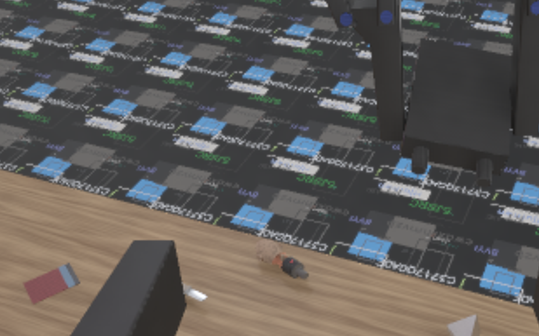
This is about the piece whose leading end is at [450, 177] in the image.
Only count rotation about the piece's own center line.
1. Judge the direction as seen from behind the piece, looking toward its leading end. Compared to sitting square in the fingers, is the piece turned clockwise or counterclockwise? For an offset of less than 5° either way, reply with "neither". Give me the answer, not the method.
counterclockwise
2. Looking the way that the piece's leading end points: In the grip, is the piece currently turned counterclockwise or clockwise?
counterclockwise
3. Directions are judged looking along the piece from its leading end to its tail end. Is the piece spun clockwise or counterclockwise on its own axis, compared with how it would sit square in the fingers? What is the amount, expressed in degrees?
11° clockwise
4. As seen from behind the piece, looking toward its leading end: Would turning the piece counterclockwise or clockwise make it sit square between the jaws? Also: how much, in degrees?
11° clockwise
